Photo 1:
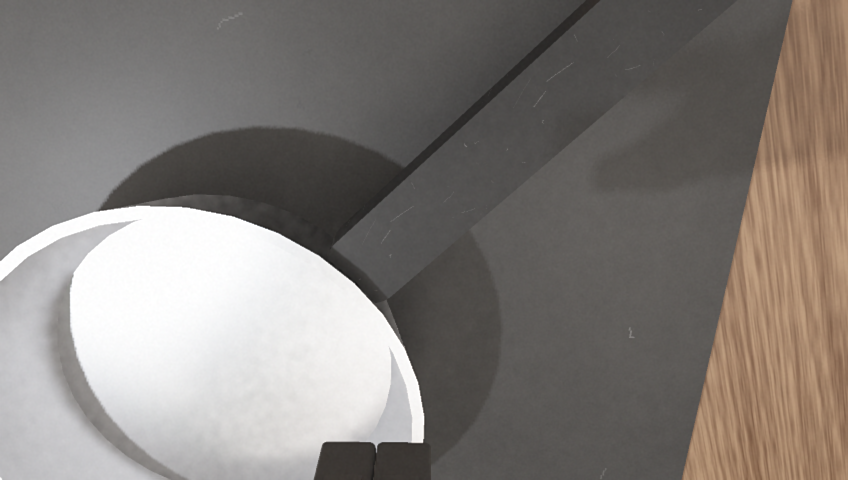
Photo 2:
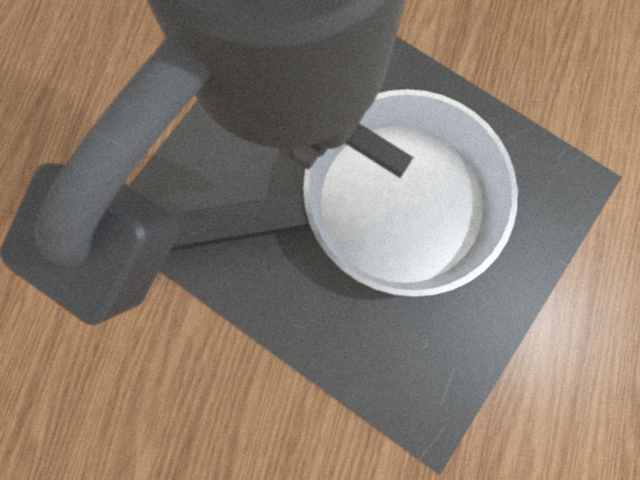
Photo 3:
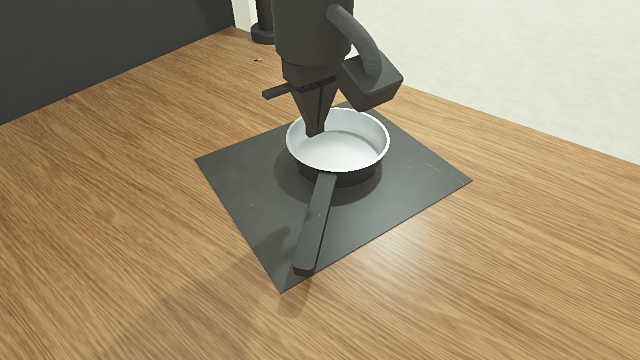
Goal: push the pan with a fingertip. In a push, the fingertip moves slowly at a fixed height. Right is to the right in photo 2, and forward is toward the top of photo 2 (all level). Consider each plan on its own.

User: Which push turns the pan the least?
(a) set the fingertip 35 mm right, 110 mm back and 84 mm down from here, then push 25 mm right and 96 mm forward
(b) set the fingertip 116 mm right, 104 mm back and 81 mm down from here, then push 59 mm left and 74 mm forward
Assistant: (a)

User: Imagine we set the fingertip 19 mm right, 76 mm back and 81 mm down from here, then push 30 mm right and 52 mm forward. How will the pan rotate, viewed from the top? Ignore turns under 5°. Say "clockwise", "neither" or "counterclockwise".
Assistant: neither

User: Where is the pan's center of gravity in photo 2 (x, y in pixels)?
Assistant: [387, 201]

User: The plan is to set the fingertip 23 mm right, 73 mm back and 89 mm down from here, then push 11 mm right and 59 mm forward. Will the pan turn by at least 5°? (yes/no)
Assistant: yes

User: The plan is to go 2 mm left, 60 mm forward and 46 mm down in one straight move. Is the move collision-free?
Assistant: Yes

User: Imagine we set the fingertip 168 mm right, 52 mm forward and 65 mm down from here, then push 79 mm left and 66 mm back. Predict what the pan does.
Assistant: It slides, and turns clockwise by about 15° (seen from above).
